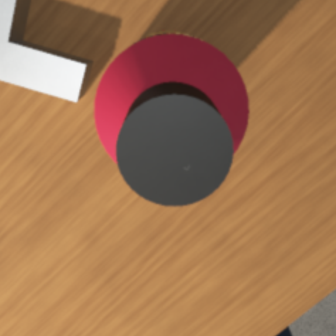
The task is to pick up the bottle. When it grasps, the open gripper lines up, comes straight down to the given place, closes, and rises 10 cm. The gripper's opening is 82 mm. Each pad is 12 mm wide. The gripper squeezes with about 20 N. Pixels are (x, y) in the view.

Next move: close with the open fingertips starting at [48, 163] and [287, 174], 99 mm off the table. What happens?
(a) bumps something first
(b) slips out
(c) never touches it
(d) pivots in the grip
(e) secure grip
b
